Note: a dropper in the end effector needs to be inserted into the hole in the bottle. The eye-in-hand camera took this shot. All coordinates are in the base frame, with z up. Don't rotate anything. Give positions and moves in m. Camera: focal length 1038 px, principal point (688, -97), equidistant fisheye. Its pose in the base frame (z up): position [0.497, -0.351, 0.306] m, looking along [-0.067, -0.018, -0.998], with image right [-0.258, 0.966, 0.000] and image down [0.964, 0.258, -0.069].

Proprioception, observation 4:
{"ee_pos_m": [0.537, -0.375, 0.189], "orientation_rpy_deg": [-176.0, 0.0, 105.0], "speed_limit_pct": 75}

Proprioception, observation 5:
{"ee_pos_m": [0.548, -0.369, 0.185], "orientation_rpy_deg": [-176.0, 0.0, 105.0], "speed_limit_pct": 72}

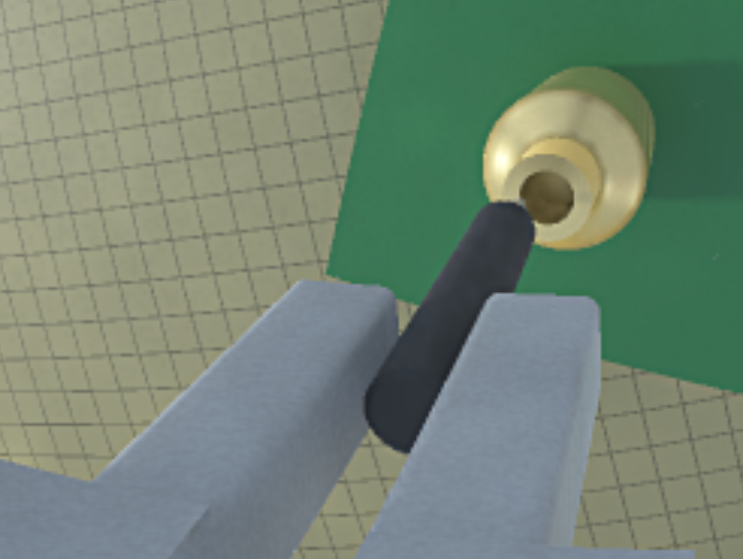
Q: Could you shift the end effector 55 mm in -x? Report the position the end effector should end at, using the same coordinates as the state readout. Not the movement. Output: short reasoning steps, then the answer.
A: Now at [0.548, -0.369, 0.185]
Move by [-0.055, 0.000, 0.000]
x: 0.548 - 0.055 = 0.493
y: -0.369 + 0.000 = -0.369
z: 0.185 + 0.000 = 0.185
Final answer: [0.493, -0.369, 0.185]
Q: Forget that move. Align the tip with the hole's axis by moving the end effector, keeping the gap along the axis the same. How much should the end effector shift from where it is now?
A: [-0.001, 0.005, 0.000]
